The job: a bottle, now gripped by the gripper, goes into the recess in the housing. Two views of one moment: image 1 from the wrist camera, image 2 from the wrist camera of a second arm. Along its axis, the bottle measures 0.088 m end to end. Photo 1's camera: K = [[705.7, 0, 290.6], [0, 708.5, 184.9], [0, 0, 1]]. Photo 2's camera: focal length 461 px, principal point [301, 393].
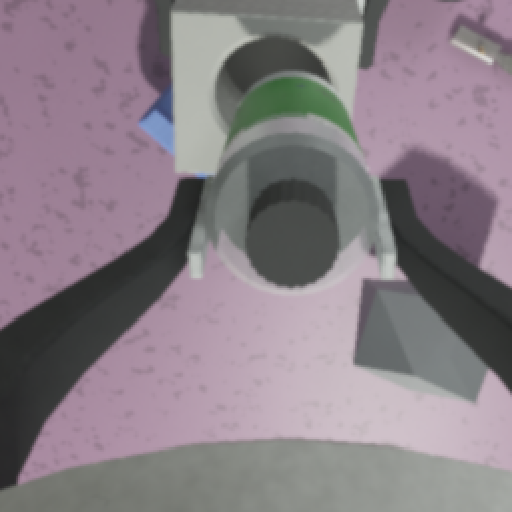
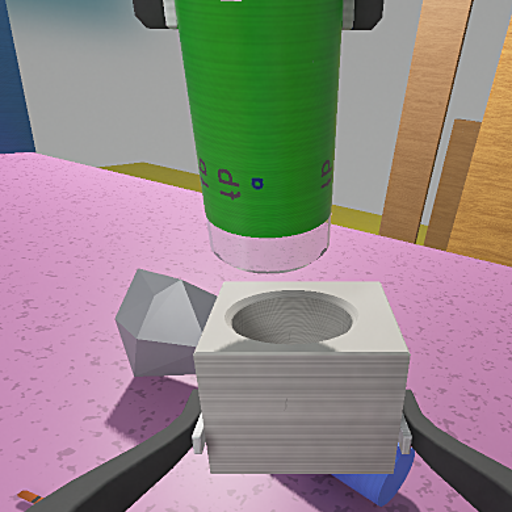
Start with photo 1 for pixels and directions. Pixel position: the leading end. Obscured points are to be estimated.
[291, 127]
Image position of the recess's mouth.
[273, 96]
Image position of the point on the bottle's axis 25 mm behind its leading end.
[292, 150]
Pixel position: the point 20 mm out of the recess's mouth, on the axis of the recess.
[271, 124]
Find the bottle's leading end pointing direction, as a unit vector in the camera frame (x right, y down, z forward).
[0.00, -0.32, 0.95]
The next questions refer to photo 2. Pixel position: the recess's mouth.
[291, 313]
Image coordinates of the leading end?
[270, 245]
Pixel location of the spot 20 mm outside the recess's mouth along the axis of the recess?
[291, 250]
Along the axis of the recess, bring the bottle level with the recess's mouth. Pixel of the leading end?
[272, 314]
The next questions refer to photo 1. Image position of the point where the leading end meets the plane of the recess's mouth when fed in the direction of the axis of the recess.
[292, 97]
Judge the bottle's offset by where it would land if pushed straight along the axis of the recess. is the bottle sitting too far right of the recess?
yes
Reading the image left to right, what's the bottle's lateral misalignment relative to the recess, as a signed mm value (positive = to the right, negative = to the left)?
+6.1 mm
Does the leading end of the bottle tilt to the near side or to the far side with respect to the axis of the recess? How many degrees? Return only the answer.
13.0 degrees to the far side
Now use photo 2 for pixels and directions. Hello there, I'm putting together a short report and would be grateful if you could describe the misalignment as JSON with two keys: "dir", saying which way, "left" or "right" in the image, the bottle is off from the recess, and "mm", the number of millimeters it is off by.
{"dir": "left", "mm": 6.1}
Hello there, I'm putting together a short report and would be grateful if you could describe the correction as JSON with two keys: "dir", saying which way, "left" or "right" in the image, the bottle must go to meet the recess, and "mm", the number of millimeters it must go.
{"dir": "right", "mm": 6.1}
